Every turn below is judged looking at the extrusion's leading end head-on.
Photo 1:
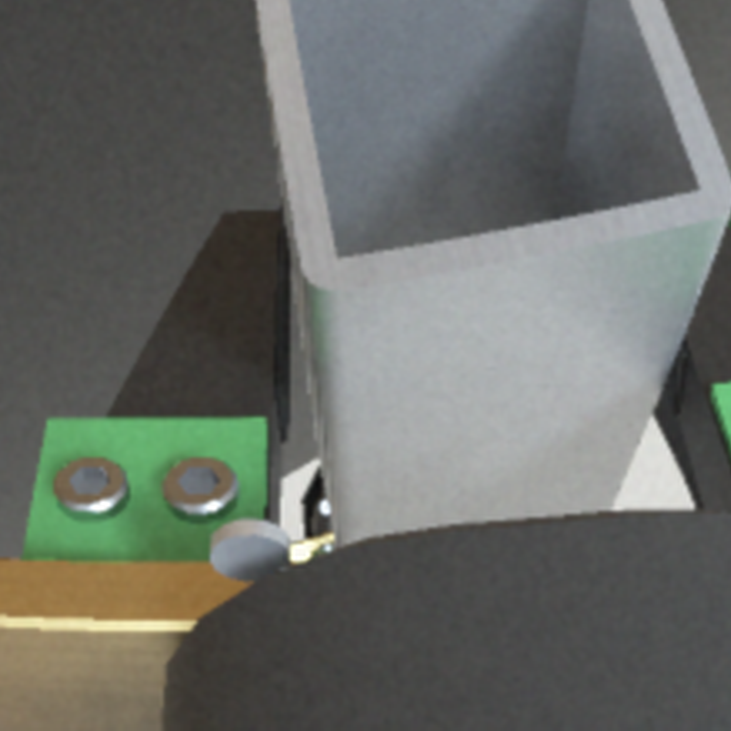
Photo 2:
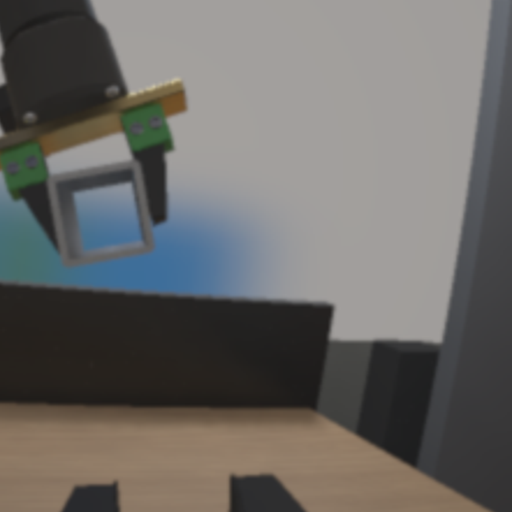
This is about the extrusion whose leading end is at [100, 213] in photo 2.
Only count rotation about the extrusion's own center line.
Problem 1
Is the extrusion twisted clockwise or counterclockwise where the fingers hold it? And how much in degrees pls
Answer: 8° clockwise
